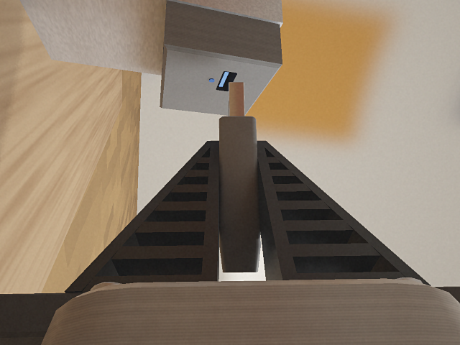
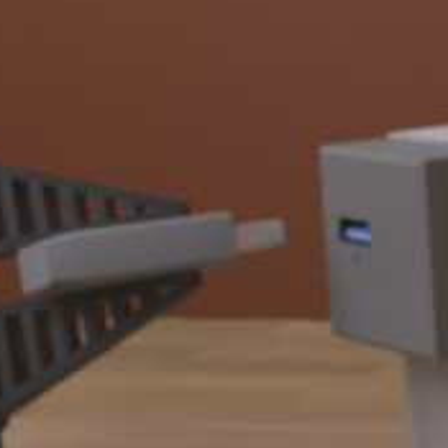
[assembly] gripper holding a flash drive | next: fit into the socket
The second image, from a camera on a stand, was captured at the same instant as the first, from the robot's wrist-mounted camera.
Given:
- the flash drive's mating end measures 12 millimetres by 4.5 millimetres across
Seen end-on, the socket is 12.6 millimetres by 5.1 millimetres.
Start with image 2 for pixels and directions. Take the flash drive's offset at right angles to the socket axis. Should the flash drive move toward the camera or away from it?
toward
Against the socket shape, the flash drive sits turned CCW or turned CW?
CCW
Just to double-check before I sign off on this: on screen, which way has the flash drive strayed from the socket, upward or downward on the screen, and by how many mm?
Upward, 2 mm
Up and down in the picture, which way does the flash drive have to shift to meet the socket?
Down
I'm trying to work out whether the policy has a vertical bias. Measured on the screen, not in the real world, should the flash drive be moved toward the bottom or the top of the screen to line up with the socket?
Bottom
